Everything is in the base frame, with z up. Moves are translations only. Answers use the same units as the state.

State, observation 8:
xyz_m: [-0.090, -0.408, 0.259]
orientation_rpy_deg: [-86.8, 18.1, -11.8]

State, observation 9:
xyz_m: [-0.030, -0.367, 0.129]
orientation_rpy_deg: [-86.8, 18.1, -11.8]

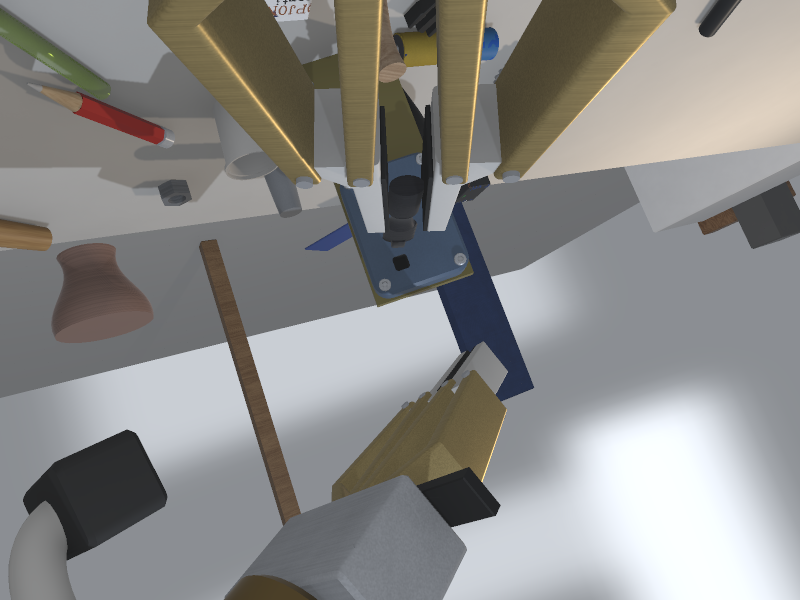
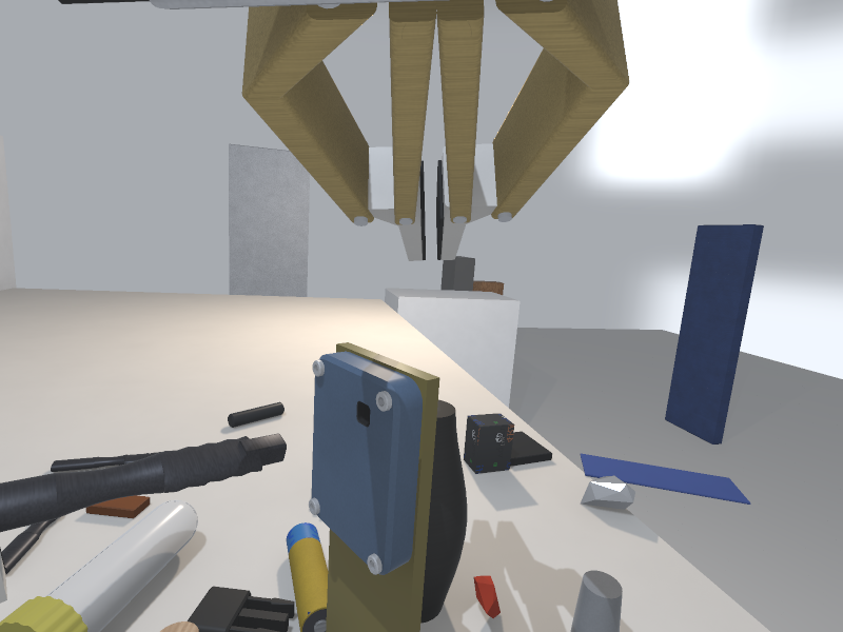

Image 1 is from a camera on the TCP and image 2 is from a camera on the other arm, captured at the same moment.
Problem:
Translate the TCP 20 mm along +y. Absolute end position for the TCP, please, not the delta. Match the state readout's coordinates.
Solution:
[-0.030, -0.347, 0.129]
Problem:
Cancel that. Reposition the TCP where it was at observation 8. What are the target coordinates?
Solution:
[-0.090, -0.408, 0.259]
